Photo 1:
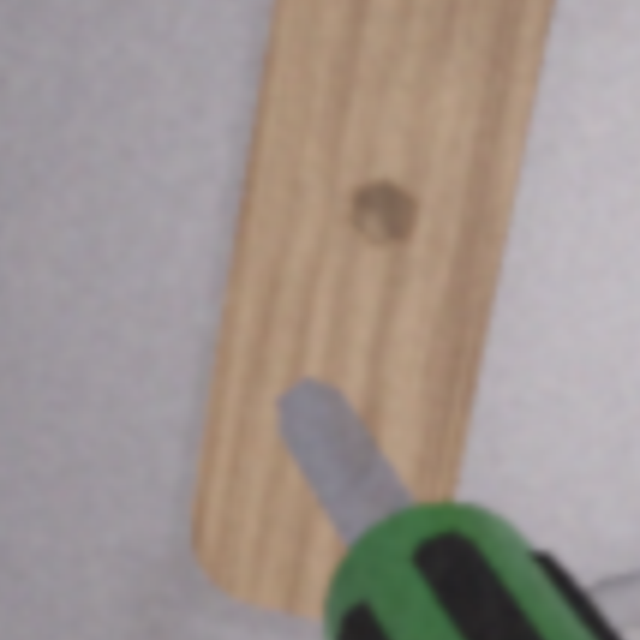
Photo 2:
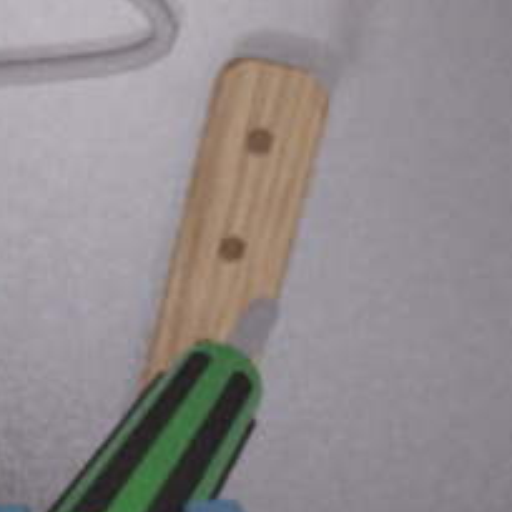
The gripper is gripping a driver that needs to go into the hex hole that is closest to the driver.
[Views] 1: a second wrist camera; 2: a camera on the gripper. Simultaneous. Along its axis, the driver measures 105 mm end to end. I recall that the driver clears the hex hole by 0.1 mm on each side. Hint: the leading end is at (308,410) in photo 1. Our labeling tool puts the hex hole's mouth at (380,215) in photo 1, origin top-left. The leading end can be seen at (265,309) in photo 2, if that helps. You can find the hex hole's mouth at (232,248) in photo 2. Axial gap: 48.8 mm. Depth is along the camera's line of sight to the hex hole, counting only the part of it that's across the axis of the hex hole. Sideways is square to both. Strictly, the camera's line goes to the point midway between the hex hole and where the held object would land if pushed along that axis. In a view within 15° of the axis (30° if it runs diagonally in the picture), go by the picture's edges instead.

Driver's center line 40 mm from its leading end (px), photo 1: (433,605)
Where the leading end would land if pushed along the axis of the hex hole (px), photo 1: (375,239)
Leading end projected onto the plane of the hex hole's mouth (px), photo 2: (235,238)
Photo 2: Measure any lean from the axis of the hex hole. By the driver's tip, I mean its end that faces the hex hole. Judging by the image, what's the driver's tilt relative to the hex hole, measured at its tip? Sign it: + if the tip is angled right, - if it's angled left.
19°
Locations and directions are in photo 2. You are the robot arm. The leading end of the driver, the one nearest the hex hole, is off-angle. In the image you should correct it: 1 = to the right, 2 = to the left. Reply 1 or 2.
2
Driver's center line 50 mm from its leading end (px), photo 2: (200,409)
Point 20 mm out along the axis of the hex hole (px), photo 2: (243,275)
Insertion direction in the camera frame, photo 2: [-0.03, -0.29, 0.96]
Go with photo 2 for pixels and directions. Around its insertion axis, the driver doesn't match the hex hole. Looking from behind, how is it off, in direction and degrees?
Counter-clockwise by 13°
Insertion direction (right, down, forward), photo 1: [-0.03, -0.32, 0.95]
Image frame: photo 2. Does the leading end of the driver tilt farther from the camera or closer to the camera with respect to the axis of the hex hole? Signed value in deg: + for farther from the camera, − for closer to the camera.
9
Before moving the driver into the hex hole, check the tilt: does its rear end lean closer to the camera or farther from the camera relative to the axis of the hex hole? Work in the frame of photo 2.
Closer
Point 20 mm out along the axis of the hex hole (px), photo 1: (355,276)
